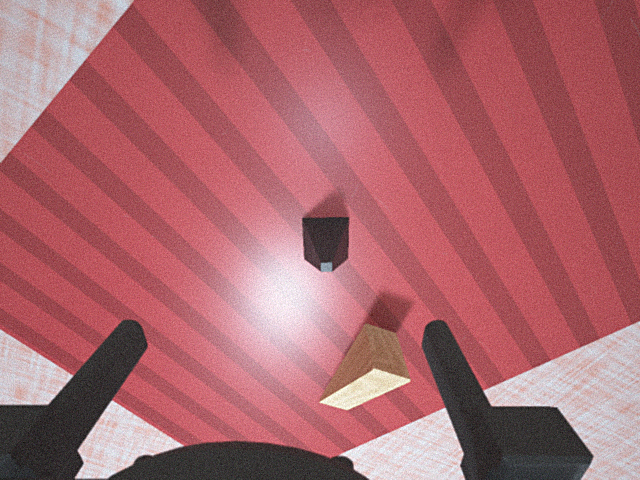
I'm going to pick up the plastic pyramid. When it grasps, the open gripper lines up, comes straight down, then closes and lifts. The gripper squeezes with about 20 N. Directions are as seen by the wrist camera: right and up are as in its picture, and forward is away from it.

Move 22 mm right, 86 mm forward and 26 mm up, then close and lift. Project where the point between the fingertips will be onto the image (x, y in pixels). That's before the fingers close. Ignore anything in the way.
(333, 252)

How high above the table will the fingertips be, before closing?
22 mm

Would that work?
Yes.
